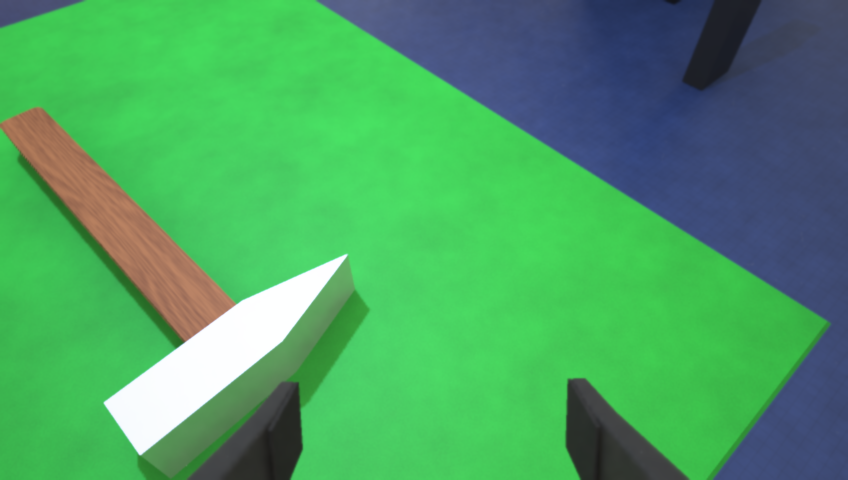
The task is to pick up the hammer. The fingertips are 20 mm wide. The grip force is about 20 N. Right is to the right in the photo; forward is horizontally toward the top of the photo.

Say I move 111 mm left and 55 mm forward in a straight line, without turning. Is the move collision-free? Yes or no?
Yes
